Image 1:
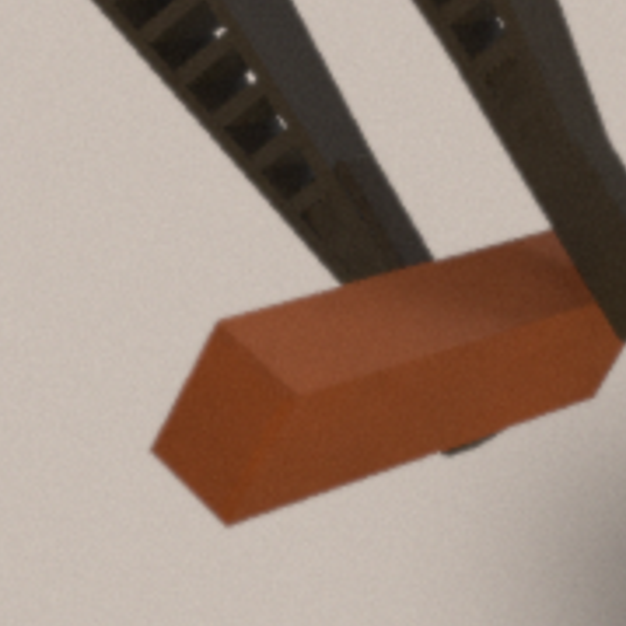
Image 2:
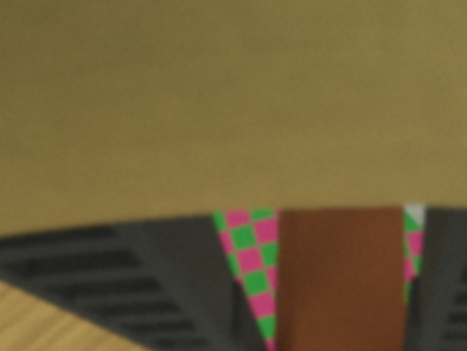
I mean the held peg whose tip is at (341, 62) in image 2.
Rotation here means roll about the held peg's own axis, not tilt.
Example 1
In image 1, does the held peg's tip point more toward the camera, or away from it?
toward
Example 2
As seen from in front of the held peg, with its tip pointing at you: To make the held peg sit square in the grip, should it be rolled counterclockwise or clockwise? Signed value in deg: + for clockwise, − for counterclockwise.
+22.4
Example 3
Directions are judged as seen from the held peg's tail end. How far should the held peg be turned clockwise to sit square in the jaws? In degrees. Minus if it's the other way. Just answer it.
-22.4
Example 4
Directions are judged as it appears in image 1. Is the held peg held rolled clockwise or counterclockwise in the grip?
counterclockwise
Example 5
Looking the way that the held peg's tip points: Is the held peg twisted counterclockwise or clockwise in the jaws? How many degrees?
clockwise, 22.4 degrees
